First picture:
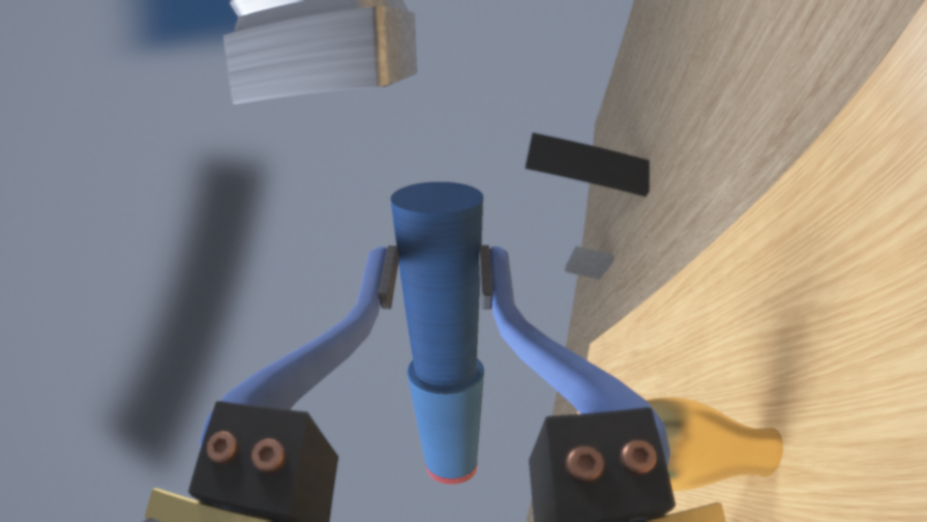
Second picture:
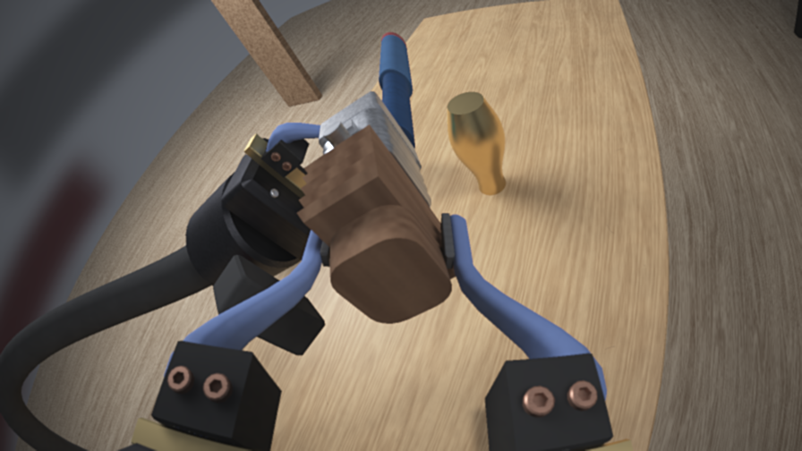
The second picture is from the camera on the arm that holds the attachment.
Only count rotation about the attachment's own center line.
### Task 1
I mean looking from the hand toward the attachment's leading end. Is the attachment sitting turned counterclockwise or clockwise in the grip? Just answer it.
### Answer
Counterclockwise
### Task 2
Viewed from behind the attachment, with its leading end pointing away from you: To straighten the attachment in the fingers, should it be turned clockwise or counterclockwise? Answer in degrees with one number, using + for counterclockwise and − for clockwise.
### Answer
-30
